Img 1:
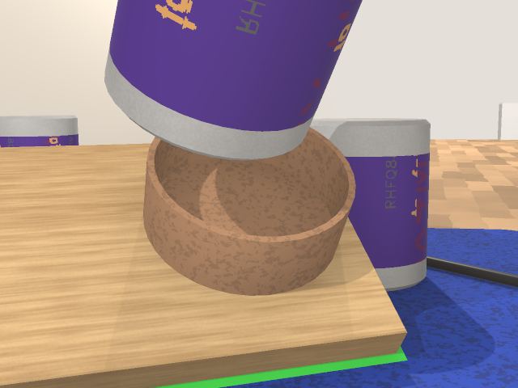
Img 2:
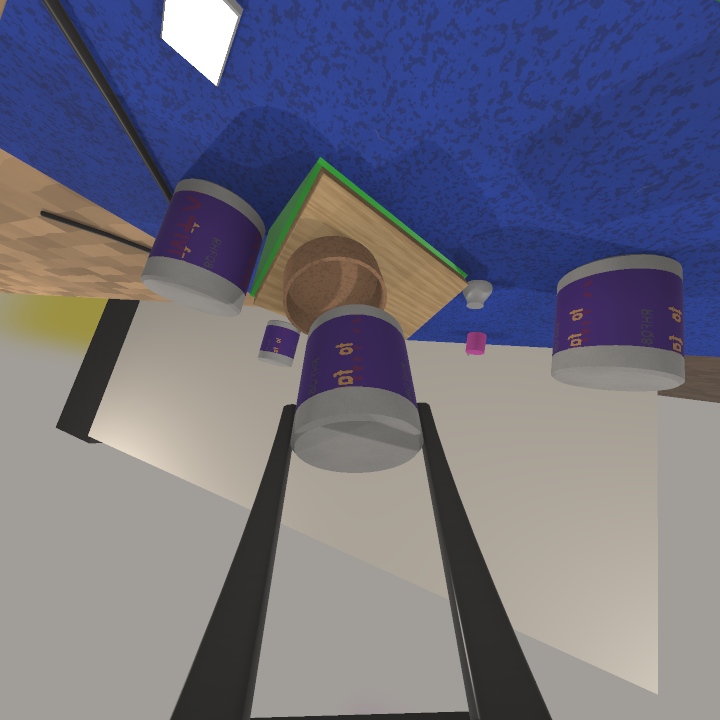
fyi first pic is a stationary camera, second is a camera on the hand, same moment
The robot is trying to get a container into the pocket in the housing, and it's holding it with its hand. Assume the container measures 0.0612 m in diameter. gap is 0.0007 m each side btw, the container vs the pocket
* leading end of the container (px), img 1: (207, 102)
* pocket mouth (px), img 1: (253, 166)
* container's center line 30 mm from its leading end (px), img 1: (236, 7)
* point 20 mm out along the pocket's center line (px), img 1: (263, 114)
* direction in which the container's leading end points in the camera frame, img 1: [-0.30, 0.77, 0.57]
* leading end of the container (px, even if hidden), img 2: (356, 341)
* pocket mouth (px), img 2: (336, 304)
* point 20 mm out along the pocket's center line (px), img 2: (339, 326)
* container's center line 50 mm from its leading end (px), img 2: (356, 408)
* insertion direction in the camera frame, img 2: [-0.16, -0.78, 0.61]
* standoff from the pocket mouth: 21.0 mm
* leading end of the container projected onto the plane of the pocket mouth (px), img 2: (351, 319)
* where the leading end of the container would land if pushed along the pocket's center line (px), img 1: (200, 157)
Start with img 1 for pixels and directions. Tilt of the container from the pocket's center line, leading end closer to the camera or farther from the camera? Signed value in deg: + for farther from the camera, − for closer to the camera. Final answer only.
-5
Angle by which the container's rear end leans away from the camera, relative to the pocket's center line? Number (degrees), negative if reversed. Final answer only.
+5
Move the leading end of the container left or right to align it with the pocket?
right
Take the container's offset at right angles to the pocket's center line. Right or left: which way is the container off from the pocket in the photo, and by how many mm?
Left, 17.0 mm
